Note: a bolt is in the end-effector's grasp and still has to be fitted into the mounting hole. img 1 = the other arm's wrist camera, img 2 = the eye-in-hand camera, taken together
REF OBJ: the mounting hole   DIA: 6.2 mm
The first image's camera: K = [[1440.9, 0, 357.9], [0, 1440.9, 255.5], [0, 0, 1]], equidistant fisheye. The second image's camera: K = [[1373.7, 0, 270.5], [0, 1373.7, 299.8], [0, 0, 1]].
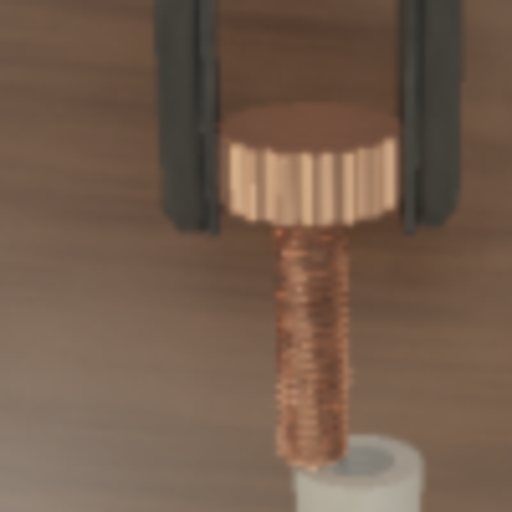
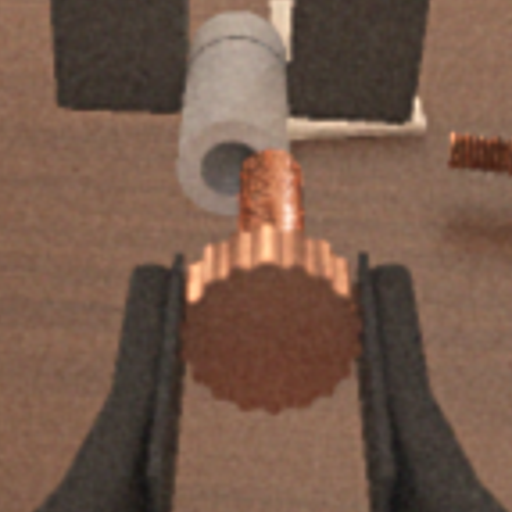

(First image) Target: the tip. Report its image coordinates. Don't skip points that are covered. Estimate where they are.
[314, 451]

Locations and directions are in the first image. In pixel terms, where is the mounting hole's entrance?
[358, 460]

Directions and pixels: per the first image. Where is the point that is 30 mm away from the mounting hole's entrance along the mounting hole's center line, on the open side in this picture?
[358, 107]

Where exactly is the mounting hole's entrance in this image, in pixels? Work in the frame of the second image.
[232, 169]

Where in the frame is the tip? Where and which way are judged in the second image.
[270, 175]

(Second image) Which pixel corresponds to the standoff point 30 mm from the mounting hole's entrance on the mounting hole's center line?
[221, 371]

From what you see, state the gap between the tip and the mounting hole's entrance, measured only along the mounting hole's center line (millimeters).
1 mm

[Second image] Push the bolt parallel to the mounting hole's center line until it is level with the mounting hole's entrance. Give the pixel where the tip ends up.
[270, 170]

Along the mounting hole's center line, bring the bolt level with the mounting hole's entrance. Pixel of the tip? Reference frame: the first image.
[314, 460]

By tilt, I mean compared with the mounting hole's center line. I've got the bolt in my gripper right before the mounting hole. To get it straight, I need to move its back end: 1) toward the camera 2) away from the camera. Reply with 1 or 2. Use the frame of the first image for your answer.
2

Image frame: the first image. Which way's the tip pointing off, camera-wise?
Away from the camera.

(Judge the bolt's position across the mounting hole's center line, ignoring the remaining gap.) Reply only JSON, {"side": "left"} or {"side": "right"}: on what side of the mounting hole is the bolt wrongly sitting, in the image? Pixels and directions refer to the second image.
{"side": "right"}
